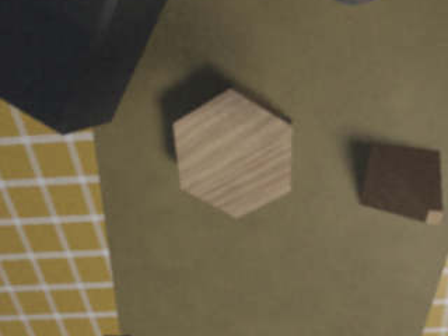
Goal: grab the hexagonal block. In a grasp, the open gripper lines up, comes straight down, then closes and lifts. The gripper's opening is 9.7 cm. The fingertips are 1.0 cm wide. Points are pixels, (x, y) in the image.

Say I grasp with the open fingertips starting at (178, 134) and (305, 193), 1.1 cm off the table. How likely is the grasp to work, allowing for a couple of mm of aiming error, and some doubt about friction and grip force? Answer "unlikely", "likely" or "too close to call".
too close to call
